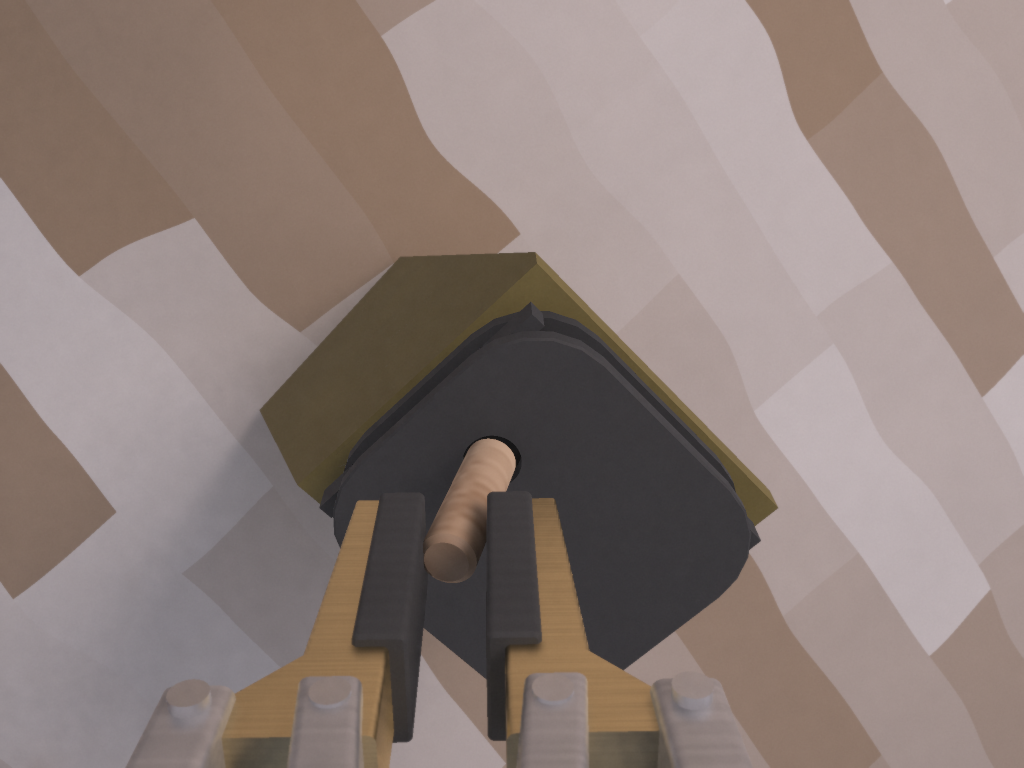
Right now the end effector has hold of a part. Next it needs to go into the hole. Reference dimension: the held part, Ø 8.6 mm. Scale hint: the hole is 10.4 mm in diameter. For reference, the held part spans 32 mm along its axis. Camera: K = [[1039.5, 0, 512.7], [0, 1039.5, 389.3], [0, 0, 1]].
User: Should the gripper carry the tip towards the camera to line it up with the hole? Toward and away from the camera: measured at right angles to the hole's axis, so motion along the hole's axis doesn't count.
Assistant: no

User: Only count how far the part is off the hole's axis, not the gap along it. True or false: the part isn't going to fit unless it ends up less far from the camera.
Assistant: False

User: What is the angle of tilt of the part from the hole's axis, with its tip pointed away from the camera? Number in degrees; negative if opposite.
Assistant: -2

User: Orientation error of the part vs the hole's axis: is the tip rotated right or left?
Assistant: right

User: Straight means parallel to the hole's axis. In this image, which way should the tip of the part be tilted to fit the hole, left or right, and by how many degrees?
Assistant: Left, 12 degrees
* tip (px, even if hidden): [492, 458]
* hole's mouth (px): [492, 462]
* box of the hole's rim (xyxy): [462, 435, 521, 488]
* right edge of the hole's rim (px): [521, 462]
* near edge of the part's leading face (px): [492, 441]
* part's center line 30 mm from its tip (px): [449, 556]
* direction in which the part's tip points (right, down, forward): [0.19, -0.42, 0.89]
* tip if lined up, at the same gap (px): [492, 469]
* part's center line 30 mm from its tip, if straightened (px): [492, 552]
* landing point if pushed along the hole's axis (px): [492, 451]
